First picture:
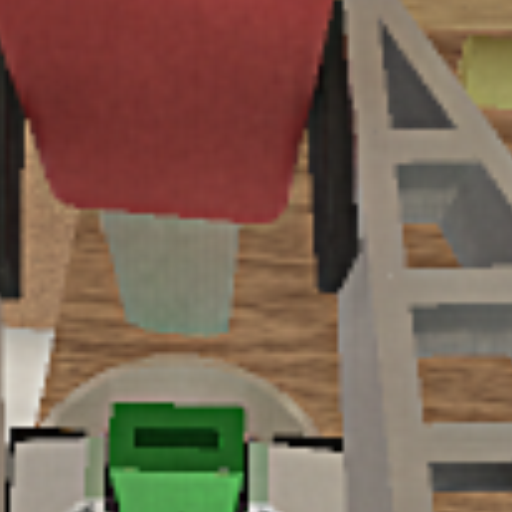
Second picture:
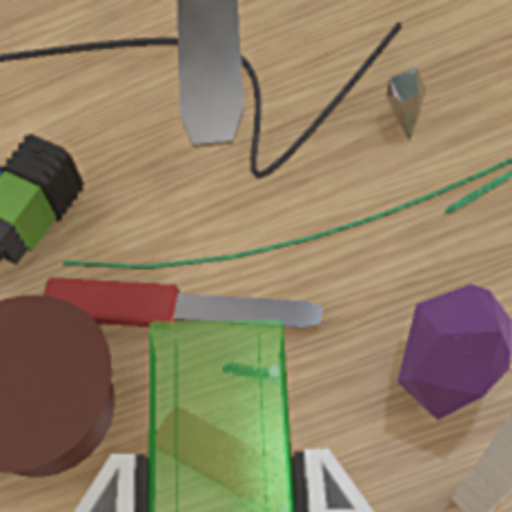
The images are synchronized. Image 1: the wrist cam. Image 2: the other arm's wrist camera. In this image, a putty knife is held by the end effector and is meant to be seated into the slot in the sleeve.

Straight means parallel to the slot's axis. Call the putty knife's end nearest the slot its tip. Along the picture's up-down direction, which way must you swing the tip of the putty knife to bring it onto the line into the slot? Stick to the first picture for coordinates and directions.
Downward
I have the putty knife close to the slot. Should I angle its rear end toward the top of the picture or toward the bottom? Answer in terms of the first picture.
Top
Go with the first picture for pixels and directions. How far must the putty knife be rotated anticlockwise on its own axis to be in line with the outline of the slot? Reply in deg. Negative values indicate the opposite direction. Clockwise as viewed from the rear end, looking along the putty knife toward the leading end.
4
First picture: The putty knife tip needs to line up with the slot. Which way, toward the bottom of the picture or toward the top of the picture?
Down
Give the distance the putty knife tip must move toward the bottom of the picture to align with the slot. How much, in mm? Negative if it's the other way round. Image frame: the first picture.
4
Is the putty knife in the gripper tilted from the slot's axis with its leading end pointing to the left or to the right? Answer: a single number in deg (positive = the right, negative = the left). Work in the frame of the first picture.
1
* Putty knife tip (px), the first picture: (178, 330)
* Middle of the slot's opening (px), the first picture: (177, 437)
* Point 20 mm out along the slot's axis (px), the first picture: (177, 412)
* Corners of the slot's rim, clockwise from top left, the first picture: (134, 426), (220, 428), (220, 449), (133, 446)
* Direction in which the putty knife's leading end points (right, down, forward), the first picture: [0.03, 0.31, 0.95]
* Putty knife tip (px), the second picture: (212, 144)
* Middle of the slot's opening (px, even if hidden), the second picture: (217, 340)
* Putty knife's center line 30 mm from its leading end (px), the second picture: (208, 33)
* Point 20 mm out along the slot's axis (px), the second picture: (214, 252)
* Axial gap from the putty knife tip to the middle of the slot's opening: 53 mm
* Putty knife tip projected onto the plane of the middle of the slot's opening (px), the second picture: (218, 354)
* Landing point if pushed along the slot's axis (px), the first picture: (178, 413)
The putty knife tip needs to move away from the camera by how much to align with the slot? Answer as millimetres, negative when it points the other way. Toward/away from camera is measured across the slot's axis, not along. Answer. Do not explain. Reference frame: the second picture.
-4
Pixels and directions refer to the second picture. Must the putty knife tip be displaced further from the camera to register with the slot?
No
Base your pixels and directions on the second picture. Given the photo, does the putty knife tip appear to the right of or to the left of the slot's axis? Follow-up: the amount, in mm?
0 mm
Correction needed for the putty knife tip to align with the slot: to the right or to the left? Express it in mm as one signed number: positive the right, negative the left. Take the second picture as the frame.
0
